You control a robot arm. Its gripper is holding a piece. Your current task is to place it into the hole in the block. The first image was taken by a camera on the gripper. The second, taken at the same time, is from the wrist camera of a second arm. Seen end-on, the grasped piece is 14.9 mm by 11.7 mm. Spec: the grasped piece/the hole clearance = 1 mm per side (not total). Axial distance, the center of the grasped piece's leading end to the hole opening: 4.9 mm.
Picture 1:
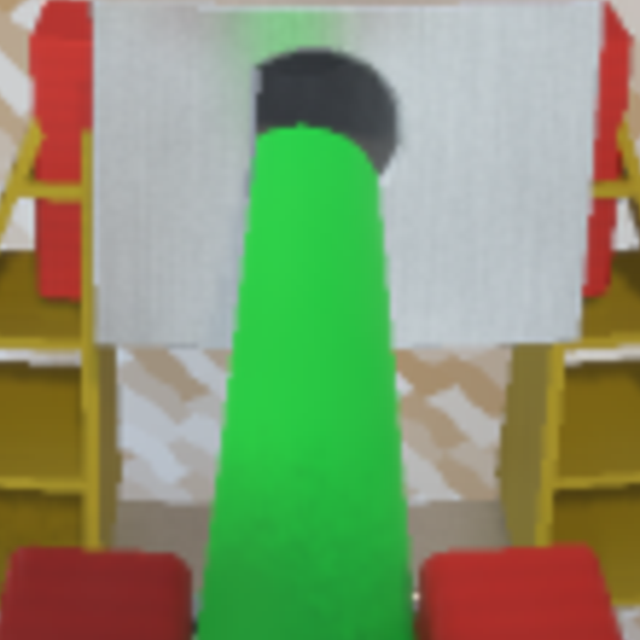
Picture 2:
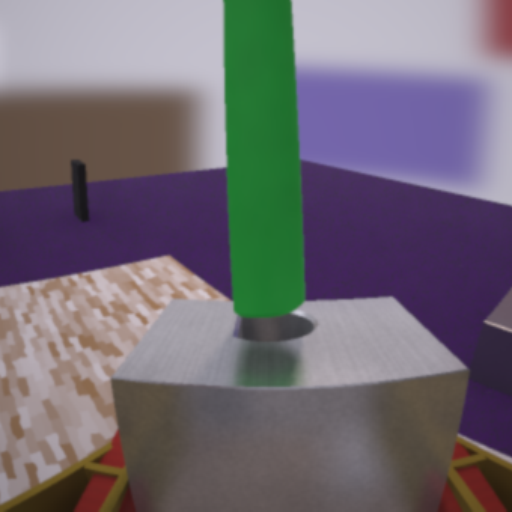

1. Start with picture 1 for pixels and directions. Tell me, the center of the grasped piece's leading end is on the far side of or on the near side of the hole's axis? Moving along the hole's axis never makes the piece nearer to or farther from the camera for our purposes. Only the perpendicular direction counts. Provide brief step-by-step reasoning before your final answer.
Picture 1: tip at (300, 194), hole at (311, 134)
Picture 2: tip at (261, 305), hole at (268, 322)
Let g be the gap along the axis, d the offset away from picture 1's camera, and s the offset to the right in picture 1
s ≈ -1.5 mm
In picture 1 it looks 5.7 mm out along the axis: 0.37 g + 0.93 d + 0.01 s = 5.7
In picture 2 it looks 3.1 mm out along the axis: 0.93 g - 0.36 d + 0.03 s = 3.1
Solving: g = 5.0 mm, d = 4.2 mm
Final answer: far side
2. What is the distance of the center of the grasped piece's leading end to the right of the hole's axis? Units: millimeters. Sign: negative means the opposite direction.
-1.5
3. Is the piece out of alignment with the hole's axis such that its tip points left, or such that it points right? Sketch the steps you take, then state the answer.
Tip at (300, 194)
50 mm back along its center line: (288, 485)
If it were straight, that would be at (320, 485)
The difference has a component of 31.4 px left
At about 15.46 px/mm, that's 31.4 / 15.46 = 2.0 mm
Its tail end leans asin(2.0 / 50) = 2° that way, so its tip points right
Final answer: right
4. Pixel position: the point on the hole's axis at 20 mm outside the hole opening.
(319, 218)
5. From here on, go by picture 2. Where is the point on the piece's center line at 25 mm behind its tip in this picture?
(255, 160)
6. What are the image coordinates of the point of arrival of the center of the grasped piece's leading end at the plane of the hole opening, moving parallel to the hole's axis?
(262, 331)
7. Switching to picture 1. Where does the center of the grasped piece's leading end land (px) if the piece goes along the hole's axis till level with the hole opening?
(299, 174)
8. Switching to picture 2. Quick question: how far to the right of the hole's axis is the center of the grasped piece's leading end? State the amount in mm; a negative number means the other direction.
-1.1
